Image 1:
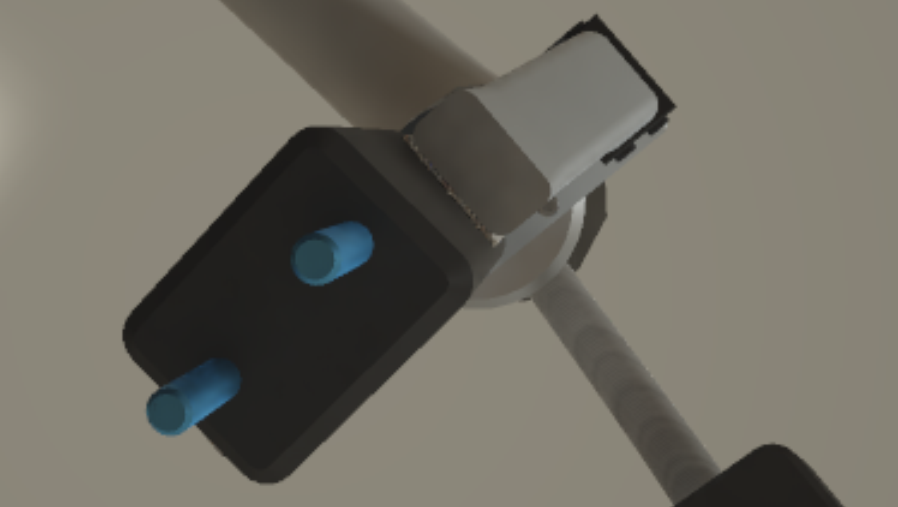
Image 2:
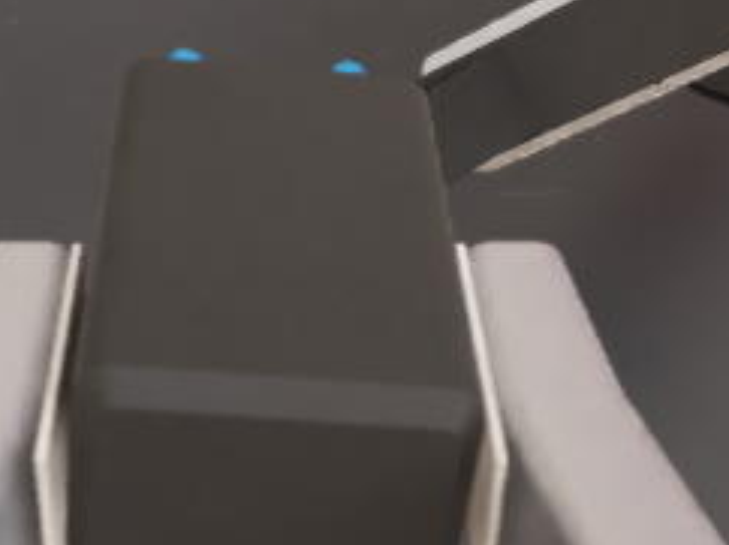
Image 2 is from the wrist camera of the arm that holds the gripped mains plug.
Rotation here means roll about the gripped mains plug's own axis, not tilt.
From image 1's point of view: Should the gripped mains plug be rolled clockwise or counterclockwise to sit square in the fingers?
Clockwise
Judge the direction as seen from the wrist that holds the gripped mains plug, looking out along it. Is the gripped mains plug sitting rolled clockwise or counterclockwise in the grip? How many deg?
Clockwise, 5°
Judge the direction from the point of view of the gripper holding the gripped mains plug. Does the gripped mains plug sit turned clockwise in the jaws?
Yes
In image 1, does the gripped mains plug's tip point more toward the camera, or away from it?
Toward
